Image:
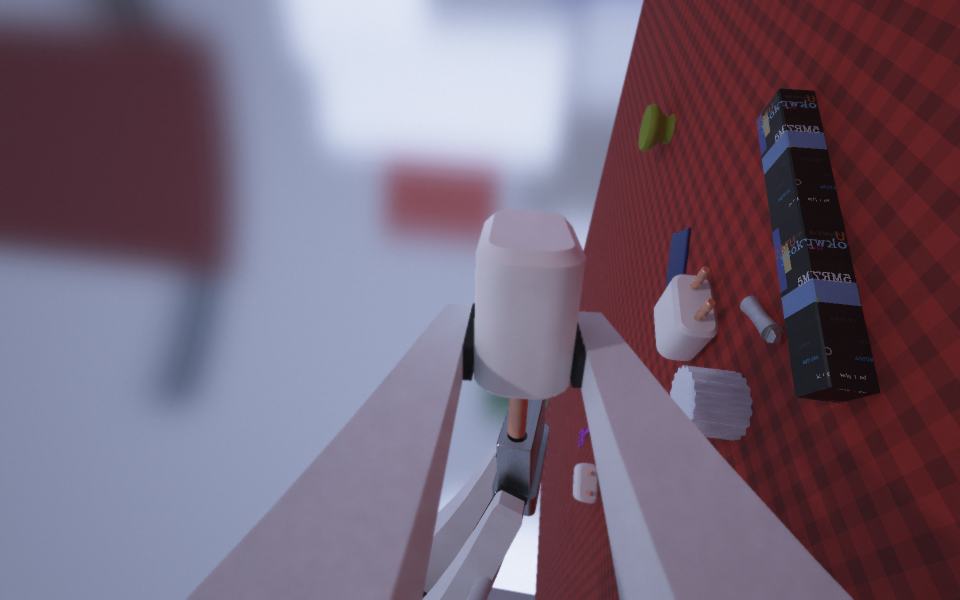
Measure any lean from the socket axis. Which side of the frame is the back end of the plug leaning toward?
Right

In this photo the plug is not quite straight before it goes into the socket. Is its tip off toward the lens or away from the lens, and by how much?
Toward the lens, 2°

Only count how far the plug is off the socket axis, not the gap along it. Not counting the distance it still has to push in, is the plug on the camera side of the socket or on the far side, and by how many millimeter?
On the camera side, 11.7 mm.

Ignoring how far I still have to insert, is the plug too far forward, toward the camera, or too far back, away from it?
It's too far forward.

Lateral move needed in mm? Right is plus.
1.9 mm

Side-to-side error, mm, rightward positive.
-1.9 mm

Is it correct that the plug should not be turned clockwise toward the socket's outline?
No
